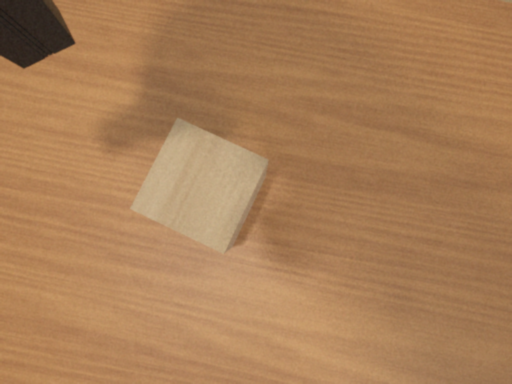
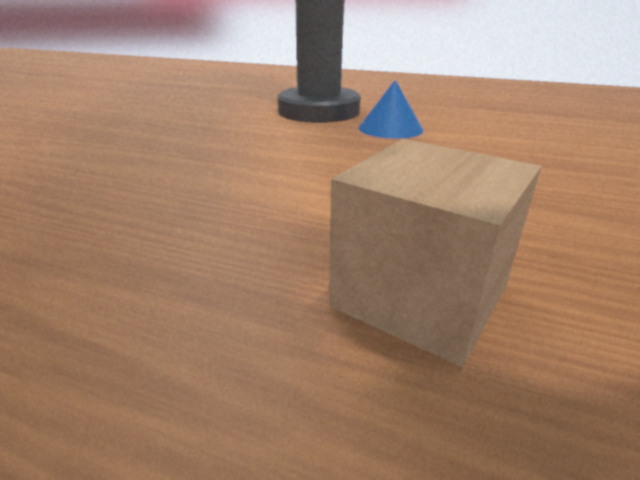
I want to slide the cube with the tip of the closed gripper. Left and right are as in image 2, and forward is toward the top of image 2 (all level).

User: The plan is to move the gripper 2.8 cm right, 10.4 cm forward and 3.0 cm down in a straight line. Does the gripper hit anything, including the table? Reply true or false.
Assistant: false
